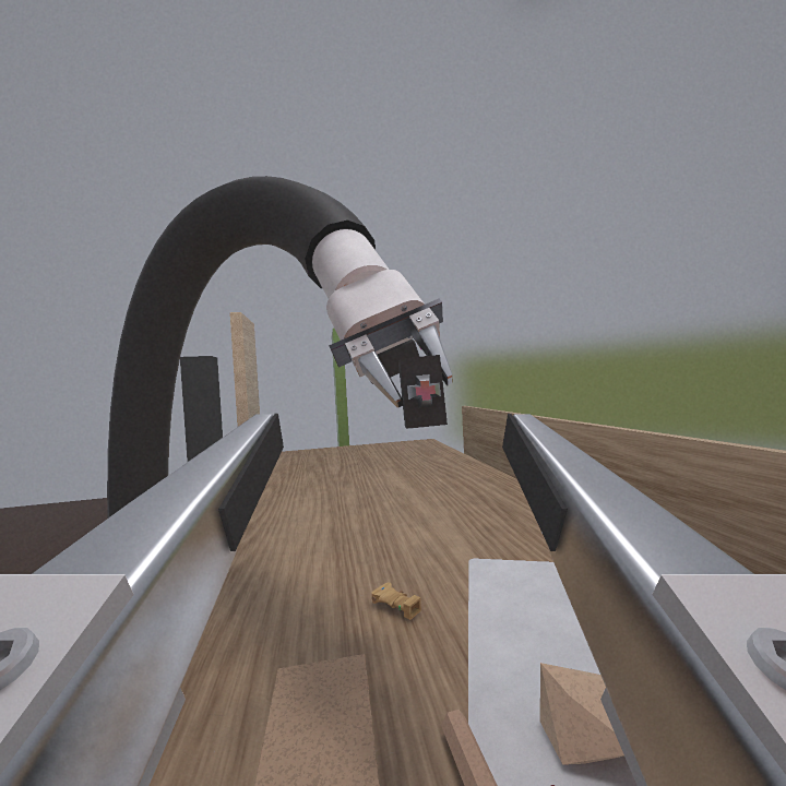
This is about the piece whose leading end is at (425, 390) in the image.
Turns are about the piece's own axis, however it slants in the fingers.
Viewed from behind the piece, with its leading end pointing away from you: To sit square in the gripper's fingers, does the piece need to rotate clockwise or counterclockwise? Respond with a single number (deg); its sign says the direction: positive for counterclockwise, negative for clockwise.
-19

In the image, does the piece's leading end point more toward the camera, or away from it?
Toward

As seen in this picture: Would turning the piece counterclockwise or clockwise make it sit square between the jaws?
Counterclockwise
